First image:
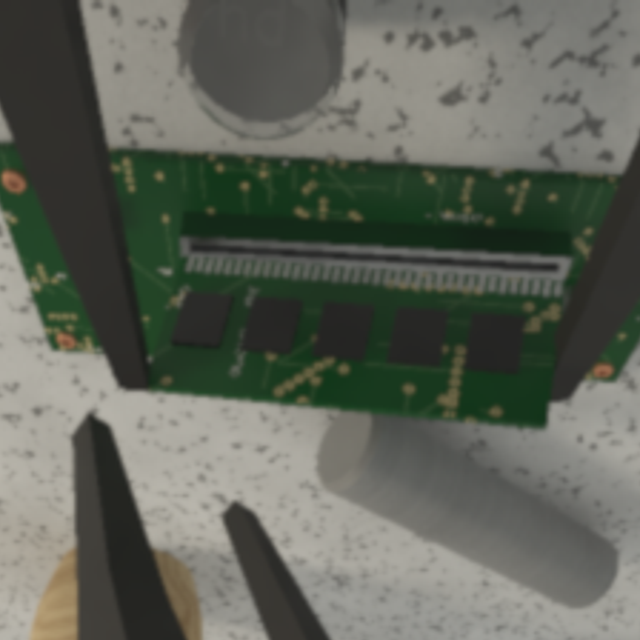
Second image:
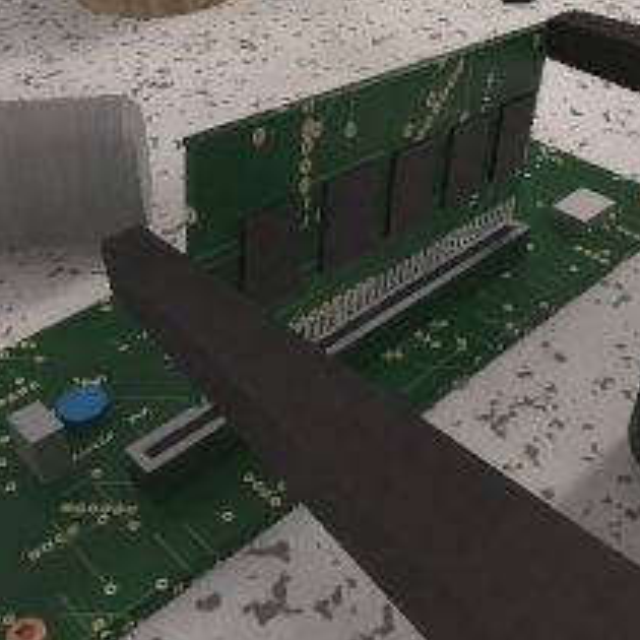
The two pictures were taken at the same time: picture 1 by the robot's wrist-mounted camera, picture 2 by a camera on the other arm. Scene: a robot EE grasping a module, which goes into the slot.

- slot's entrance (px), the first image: (374, 258)
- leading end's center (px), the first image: (366, 270)
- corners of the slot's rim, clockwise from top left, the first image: (195, 244), (554, 264), (551, 272), (196, 252)
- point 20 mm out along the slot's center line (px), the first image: (372, 336)
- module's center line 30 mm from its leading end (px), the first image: (338, 396)
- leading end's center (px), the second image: (384, 289)
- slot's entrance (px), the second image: (356, 322)
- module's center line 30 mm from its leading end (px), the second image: (407, 86)
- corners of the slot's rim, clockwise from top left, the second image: (151, 444), (502, 225), (511, 230), (160, 452)
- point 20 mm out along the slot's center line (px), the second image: (357, 209)
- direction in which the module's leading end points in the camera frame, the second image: [-0.07, 0.86, 0.51]
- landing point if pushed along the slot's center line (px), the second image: (383, 328)
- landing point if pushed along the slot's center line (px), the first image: (367, 242)
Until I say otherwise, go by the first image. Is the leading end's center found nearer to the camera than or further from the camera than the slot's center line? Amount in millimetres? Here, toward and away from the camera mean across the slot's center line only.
nearer, 4 mm
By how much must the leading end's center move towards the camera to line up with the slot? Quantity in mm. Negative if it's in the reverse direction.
-4
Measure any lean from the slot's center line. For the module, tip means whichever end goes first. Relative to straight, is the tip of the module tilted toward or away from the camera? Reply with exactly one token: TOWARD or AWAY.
TOWARD
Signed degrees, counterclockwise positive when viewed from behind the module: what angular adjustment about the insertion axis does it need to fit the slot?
-7
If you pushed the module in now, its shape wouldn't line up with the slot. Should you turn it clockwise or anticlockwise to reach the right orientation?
Turn it clockwise.
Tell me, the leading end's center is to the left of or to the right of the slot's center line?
left
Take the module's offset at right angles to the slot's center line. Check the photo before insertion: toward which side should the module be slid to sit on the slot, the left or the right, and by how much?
The right, 1 mm
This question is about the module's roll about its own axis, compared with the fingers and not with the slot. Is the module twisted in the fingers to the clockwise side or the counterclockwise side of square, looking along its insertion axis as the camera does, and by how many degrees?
the counterclockwise side, 8 degrees
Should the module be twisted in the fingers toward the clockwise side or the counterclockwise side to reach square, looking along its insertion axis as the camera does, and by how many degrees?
the clockwise side, 8 degrees
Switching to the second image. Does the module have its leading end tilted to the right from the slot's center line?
no
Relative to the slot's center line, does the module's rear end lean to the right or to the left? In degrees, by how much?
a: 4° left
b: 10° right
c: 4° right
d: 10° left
c
